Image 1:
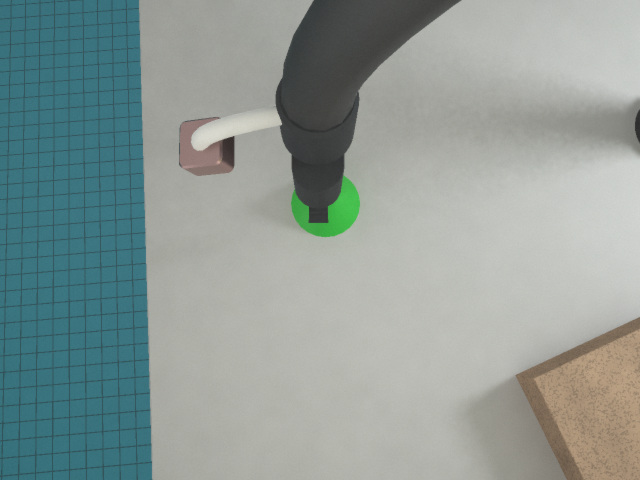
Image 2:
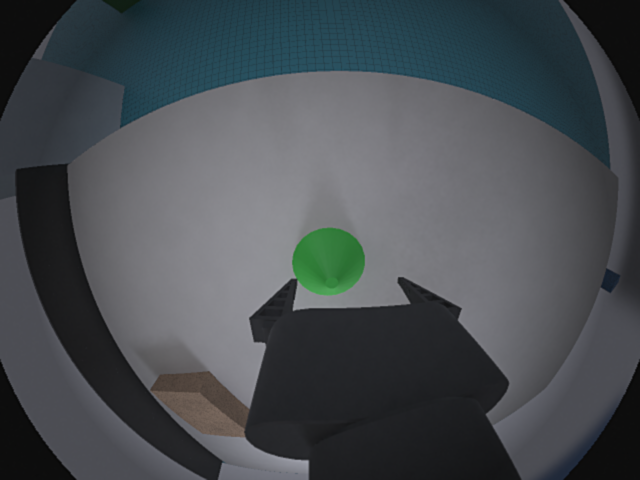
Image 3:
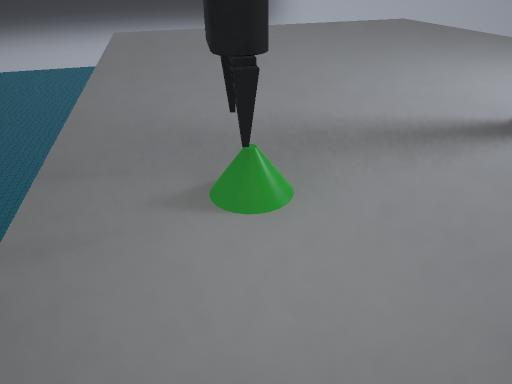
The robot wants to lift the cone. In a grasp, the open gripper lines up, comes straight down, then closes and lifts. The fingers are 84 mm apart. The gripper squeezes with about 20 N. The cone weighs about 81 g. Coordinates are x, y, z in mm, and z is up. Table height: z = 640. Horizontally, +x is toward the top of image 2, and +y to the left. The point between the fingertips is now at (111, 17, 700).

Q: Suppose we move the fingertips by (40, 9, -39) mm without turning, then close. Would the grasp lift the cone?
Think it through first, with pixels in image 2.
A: Open fingertips: (290, 223) and (378, 223)
Their height above the table: 21 mm
Way in: clear.
Between the pads: nothing. They close 22 mm to the side of it.
Answer: No

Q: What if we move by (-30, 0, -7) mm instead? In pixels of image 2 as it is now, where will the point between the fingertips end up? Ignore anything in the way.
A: (346, 307)

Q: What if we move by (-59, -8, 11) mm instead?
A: (354, 343)

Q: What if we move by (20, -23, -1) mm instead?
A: (378, 257)

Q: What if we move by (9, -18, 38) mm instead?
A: (385, 293)

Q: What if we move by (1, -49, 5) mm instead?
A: (407, 280)

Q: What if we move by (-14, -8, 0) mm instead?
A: (357, 295)

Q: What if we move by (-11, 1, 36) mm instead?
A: (354, 319)
